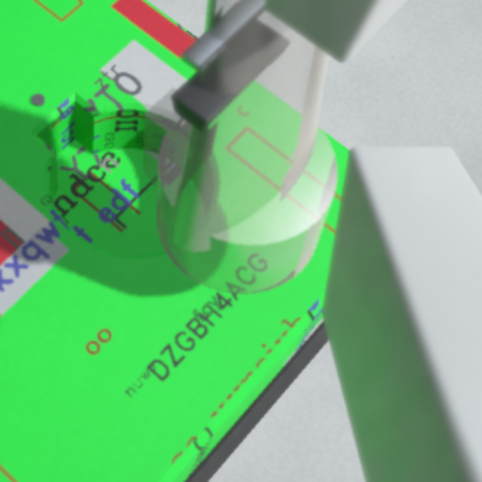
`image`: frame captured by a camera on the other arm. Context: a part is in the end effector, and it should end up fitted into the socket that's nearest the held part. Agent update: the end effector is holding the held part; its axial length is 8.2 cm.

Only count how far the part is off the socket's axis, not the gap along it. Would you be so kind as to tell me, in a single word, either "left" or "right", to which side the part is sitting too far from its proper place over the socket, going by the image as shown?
right
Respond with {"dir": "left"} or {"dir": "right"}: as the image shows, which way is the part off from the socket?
{"dir": "right"}
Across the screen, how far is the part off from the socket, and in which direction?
14.7 mm to the right
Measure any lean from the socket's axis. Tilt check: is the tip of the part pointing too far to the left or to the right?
right
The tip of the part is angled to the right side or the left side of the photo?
It is angled to the right side.
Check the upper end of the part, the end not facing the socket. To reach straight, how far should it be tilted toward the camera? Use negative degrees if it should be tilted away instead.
2.0°
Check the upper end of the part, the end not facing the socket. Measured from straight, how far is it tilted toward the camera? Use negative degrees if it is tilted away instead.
-2.0°
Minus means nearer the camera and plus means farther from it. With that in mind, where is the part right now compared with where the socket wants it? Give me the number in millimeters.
-9.0 mm
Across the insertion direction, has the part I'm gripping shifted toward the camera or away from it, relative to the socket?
It has shifted toward the camera.
